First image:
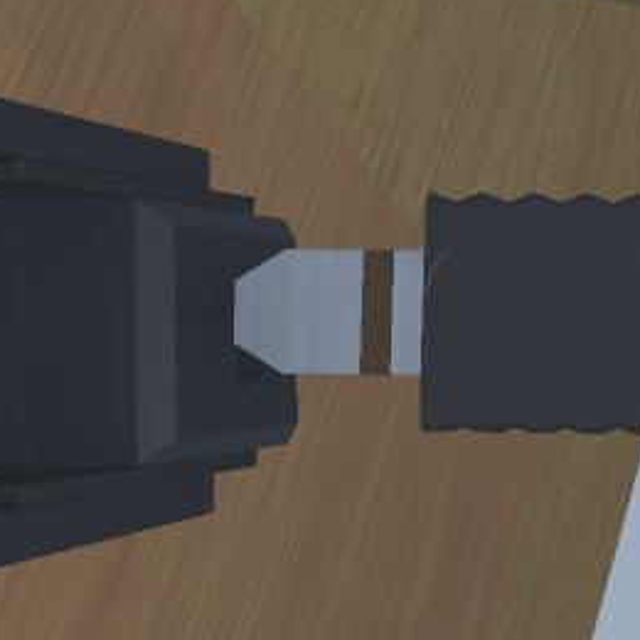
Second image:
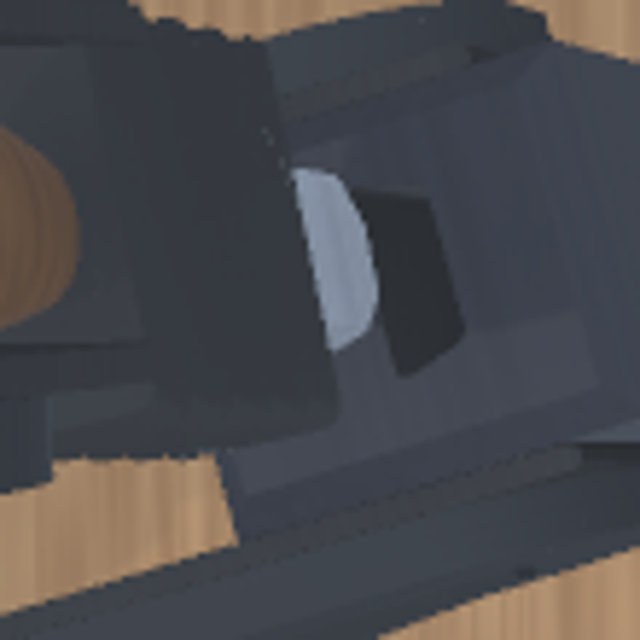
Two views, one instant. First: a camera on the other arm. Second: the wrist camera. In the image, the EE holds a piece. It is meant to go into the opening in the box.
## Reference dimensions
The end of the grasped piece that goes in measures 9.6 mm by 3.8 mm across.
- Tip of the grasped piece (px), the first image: (240, 312)
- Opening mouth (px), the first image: (251, 327)
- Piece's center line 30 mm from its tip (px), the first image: (621, 316)
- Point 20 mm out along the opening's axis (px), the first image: (495, 327)
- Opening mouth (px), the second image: (409, 273)
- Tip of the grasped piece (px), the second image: (352, 264)
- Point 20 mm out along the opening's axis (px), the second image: (219, 253)
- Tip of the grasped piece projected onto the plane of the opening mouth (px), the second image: (356, 264)
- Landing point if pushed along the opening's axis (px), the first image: (235, 312)

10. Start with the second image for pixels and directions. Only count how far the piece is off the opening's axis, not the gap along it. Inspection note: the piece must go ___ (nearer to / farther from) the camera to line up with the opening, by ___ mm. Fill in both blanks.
Nearer to, 2.7 mm

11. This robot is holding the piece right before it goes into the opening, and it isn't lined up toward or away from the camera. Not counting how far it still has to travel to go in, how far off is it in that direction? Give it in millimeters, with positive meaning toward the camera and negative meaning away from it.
-2.7 mm

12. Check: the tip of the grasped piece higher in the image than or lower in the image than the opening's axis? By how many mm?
Higher, 0.2 mm

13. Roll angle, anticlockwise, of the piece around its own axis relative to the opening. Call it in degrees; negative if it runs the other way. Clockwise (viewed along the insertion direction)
-4

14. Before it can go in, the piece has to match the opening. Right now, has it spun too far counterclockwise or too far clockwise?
clockwise

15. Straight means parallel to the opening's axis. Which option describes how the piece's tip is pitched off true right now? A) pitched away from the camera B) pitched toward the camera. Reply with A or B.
A

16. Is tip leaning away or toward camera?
away

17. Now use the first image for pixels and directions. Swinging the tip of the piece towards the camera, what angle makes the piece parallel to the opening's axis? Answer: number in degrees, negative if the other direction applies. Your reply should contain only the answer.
-2
